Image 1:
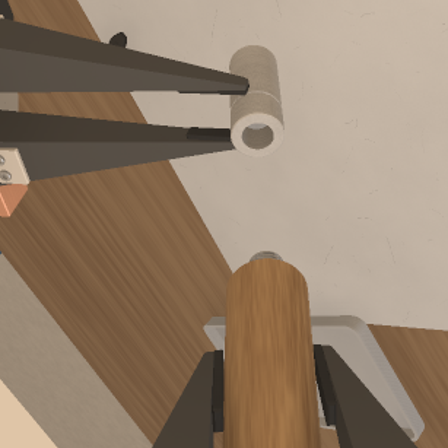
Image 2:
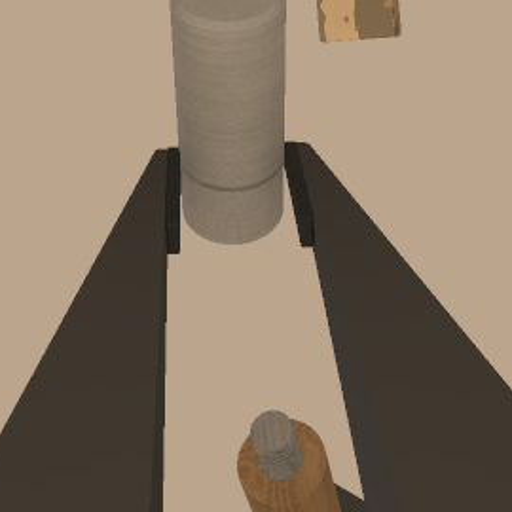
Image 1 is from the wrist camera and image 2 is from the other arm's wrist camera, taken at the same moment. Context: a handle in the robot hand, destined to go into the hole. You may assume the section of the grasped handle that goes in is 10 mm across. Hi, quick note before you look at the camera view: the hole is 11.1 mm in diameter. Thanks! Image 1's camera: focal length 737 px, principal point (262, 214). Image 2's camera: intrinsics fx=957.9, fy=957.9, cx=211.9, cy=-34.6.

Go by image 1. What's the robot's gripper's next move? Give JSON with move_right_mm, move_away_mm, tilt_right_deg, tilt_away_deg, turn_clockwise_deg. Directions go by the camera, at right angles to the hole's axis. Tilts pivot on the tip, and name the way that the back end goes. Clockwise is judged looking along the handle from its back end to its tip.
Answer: {"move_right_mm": 0.0, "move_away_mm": 7.3, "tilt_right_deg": 1, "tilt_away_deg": 11, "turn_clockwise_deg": 0}
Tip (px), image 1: (266, 265)
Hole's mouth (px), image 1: (257, 136)
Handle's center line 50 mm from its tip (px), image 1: (270, 401)
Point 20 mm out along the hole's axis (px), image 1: (260, 172)
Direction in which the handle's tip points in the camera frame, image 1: [-0.01, -0.51, 0.86]
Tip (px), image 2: (271, 429)
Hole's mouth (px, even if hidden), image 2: (232, 207)
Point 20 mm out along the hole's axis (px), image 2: (234, 282)
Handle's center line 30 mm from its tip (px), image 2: (295, 504)
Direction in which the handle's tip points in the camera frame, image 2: [-0.23, -0.84, -0.50]
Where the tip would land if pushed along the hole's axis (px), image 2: (272, 204)
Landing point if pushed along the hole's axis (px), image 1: (256, 118)
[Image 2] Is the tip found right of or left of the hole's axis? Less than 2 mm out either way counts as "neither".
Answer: Right
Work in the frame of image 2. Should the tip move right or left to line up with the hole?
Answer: Left
